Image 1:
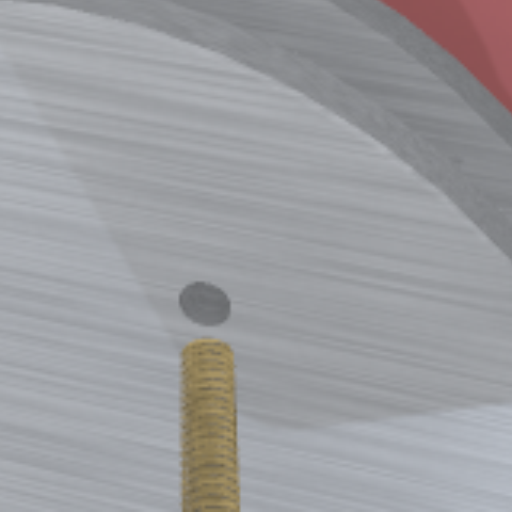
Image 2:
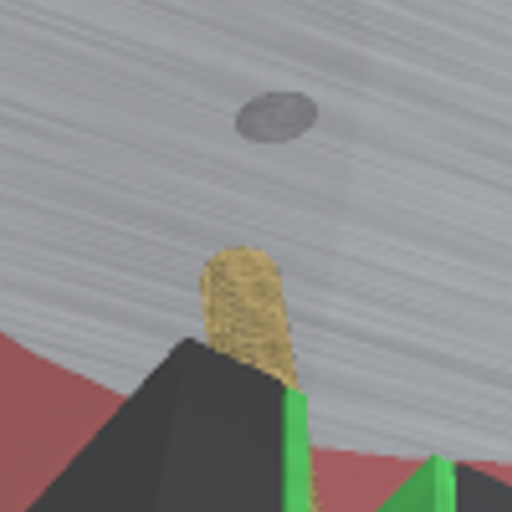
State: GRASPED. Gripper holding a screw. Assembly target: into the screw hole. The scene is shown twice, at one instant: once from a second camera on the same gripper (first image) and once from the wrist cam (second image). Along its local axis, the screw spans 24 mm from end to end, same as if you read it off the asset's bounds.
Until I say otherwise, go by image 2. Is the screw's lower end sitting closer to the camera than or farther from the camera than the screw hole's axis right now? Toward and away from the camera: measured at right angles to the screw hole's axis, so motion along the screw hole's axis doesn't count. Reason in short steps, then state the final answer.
Image 2: tip at (239, 277), screw hole at (276, 117)
Image 1: tip at (207, 353), screw hole at (205, 304)
Let g be the gap along the axis, d the offset away from image 2's camera, and s the offset to the right in image 2
s ≈ -3.4 mm
In image 2 it looks 7.2 mm out along the axis: 0.78 g + 0.62 d + 0.01 s = 7.2
In image 1 it looks 3.1 mm out along the axis: 0.66 g - 0.44 d + 0.61 s = 3.1
Solving: g = 8.5 mm, d = 1.0 mm
Answer: farther
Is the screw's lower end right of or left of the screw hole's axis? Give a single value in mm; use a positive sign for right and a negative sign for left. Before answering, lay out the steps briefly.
Tip at (239, 277), screw hole at (276, 117)
Gap along the axis ≈ 8.5 mm
Pushed straight in, it lands at (213, 142)
Its miss has a component of 67.2 px left
Scale that way ≈ 19.86 px/mm
Offset = 67.2 / 19.86 = 3.4 mm
Answer: -3.4
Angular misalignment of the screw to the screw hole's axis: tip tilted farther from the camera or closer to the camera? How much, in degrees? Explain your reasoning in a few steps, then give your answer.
If it were straight, the screw would be seen about 55° from end-on
It's seen about 36° from end-on
Its rear end leans 55 - 36 = 19° closer to the camera, so its tip points farther from the camera
Answer: 19° farther
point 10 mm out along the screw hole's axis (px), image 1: (176, 396)
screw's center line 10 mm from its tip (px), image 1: (210, 486)
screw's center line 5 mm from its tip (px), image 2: (248, 338)
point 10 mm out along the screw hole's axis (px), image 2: (310, 277)
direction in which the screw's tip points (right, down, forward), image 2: [-0.10, -0.52, 0.85]
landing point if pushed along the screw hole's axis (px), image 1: (229, 277)
